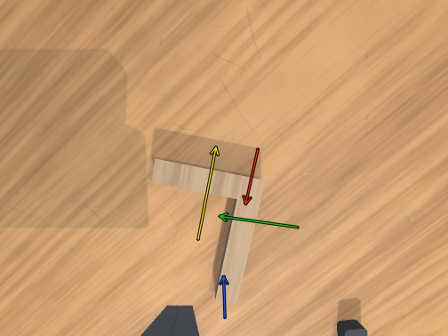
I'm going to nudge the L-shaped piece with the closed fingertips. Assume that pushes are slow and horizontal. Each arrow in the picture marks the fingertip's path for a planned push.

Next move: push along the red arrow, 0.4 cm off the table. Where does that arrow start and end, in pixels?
From (257, 149) to (245, 203)

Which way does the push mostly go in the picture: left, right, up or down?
down

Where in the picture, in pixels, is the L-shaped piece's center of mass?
(222, 216)

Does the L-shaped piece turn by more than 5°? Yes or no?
Yes
